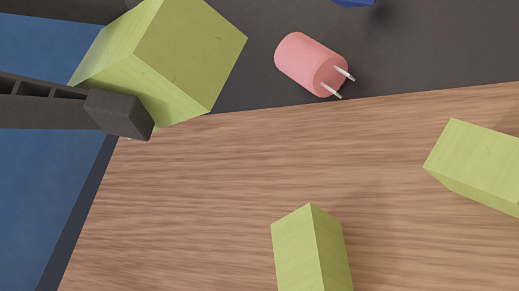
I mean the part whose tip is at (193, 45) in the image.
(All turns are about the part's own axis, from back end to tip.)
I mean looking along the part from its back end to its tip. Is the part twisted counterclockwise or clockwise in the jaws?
counterclockwise
